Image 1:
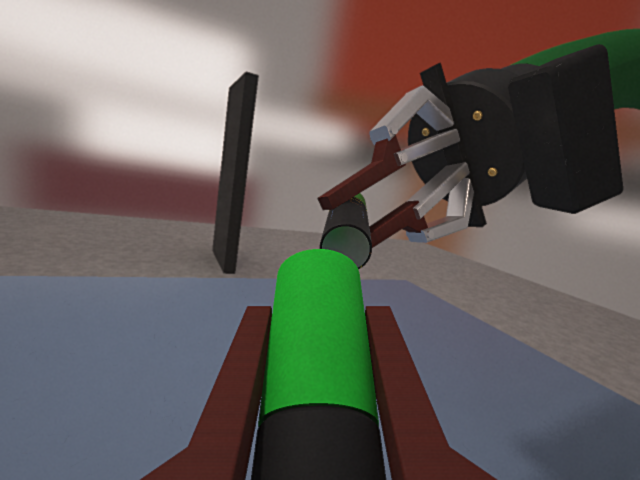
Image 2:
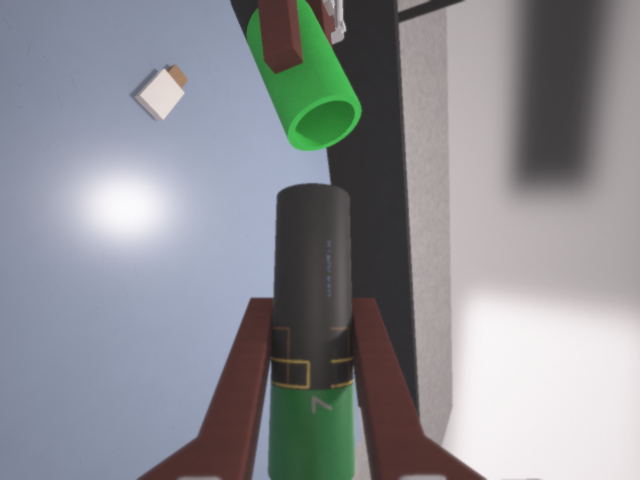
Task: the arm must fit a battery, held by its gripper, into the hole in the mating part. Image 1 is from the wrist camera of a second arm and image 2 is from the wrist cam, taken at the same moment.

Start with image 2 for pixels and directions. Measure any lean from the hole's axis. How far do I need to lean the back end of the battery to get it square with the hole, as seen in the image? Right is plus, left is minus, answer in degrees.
21.6°
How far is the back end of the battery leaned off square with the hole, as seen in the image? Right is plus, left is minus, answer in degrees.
-21.6°
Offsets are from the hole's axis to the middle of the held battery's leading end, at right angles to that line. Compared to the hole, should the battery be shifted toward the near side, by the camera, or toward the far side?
Toward the far side, 8.4 mm.
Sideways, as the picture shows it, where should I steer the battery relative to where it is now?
Further right
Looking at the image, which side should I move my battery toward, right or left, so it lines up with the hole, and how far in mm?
Right, 12.3 mm
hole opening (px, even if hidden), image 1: [318, 279]
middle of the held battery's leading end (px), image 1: [345, 249]
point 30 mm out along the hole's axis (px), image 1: [318, 221]
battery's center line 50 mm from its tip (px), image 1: [347, 214]
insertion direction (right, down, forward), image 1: [0.00, 0.67, -0.74]
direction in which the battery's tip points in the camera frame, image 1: [-0.10, 0.36, -0.93]
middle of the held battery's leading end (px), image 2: [312, 197]
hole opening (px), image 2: [324, 125]
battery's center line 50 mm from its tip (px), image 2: [312, 381]
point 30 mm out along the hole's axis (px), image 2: [361, 203]
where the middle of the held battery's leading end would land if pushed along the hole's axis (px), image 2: [283, 128]
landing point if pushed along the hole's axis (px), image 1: [350, 299]
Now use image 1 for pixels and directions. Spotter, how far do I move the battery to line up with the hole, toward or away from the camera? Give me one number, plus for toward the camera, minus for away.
+10.9 mm
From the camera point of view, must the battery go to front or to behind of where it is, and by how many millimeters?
To front, 10.9 mm
